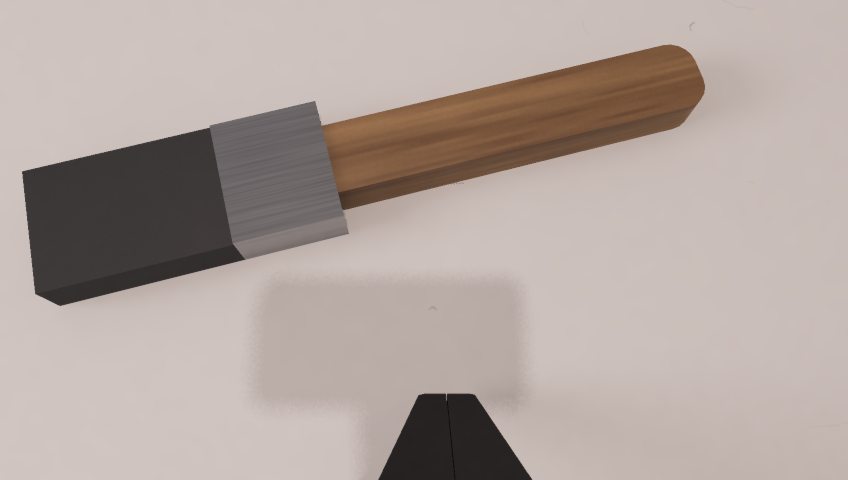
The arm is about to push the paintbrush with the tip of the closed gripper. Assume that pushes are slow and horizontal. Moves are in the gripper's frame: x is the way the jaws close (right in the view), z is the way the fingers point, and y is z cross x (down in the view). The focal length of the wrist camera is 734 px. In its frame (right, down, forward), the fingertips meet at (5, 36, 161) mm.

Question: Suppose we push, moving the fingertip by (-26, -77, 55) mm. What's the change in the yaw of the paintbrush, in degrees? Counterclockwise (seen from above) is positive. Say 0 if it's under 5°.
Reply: 30

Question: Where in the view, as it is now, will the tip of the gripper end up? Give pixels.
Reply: (338, 31)

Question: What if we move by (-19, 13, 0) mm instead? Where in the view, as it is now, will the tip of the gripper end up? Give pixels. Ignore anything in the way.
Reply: (362, 453)
